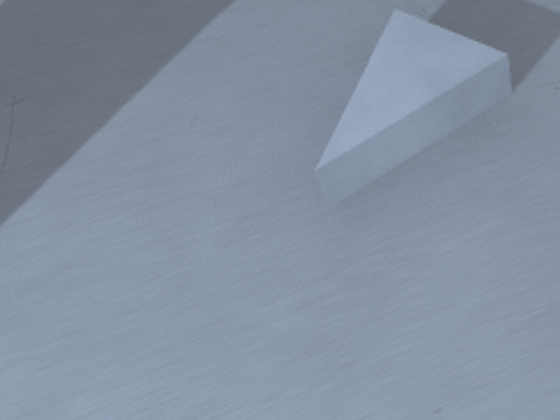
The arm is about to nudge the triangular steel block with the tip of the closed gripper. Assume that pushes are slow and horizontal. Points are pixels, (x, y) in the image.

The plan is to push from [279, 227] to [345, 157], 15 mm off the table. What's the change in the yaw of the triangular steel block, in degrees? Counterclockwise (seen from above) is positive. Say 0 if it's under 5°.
0
